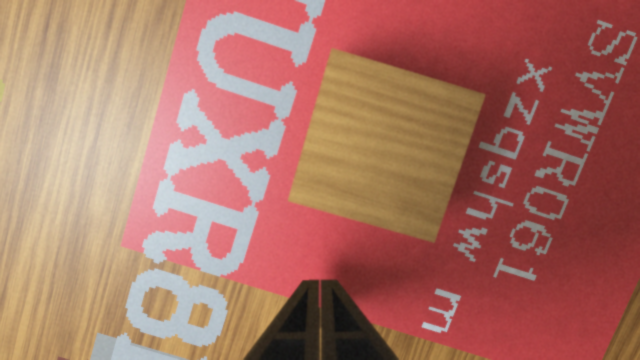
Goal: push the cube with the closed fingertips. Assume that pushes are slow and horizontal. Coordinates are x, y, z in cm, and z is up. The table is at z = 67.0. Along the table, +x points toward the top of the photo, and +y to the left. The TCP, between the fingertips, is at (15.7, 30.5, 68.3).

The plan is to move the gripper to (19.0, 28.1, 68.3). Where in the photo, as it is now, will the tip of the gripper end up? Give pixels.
(424, 173)

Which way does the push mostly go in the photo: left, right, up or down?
up

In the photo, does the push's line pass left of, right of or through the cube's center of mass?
Right of it

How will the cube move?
It slides, and turns counterclockwise by about 35° (seen from above).

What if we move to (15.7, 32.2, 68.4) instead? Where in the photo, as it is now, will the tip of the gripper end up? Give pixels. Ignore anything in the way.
(246, 308)

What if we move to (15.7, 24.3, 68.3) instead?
(576, 306)

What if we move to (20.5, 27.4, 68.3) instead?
(456, 107)

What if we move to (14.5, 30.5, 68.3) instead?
(320, 351)
